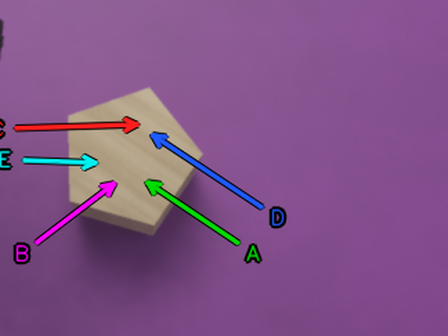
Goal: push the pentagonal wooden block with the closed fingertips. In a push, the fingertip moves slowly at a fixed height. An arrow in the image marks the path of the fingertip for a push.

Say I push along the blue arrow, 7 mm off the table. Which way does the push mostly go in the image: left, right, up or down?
left

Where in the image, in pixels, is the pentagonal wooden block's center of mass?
(129, 165)

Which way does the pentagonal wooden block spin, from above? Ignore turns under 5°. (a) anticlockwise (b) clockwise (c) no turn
a
